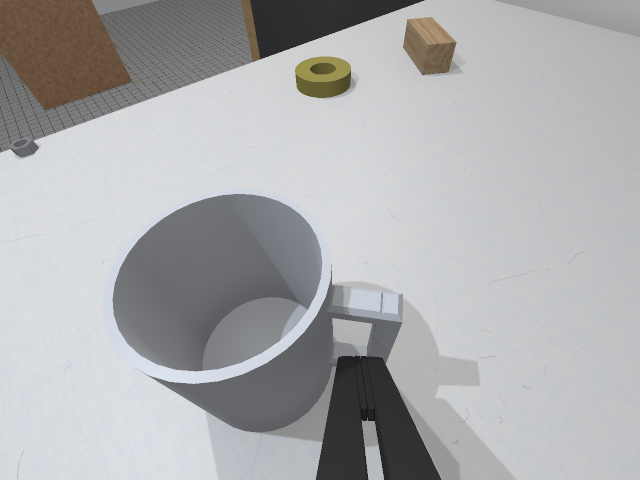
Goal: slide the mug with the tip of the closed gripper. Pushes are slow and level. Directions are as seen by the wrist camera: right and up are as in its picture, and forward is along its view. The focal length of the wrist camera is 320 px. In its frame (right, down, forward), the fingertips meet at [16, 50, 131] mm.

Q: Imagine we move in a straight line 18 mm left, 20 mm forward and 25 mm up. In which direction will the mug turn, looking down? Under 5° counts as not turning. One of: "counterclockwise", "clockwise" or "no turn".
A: counterclockwise

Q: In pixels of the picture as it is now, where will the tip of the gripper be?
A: [316, 293]

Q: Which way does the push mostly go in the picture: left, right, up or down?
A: up

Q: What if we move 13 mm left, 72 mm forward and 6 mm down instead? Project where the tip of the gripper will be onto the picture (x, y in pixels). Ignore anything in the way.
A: [325, 326]

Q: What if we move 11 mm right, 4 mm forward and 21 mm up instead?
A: [384, 308]

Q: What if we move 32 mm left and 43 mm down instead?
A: [283, 465]

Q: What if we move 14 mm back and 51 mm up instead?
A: [364, 237]
